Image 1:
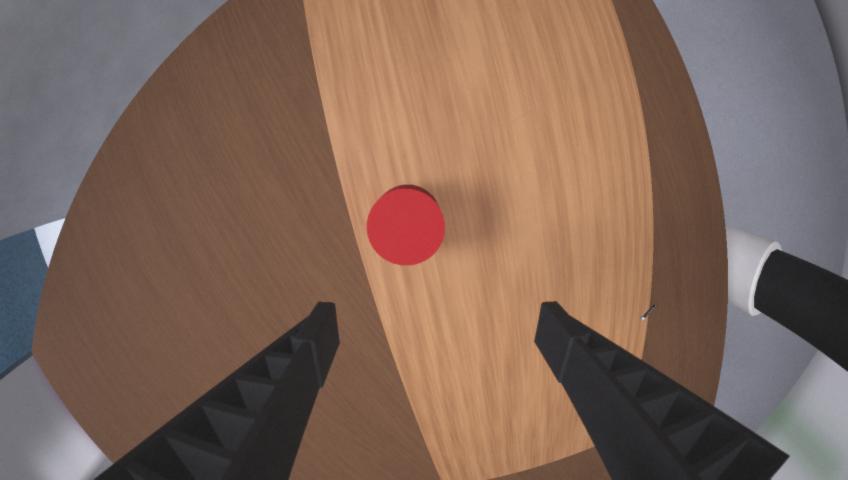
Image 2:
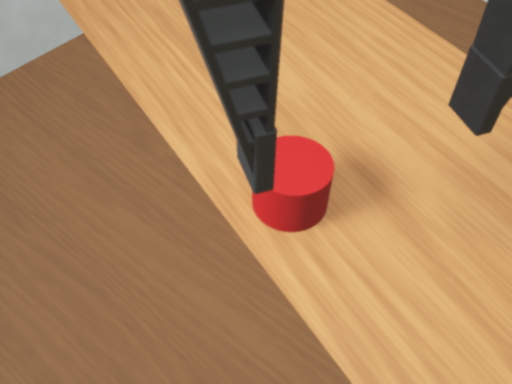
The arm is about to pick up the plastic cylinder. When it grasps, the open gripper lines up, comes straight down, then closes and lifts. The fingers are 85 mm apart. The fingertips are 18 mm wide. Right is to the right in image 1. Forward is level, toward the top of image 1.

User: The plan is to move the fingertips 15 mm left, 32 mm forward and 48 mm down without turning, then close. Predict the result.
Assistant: It's held firmly, and lifts cleanly.

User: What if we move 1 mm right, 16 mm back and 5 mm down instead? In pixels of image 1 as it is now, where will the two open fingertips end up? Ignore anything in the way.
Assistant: [346, 348] and [530, 346]

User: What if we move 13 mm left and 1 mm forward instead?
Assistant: [308, 319] and [509, 321]

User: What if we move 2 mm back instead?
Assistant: [338, 327] and [536, 326]

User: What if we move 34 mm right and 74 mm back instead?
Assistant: [420, 438] and [566, 424]

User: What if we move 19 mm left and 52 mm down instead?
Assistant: [327, 277] and [475, 279]

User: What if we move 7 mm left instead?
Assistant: [322, 323] and [522, 323]

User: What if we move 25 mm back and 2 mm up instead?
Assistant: [343, 372] and [530, 369]
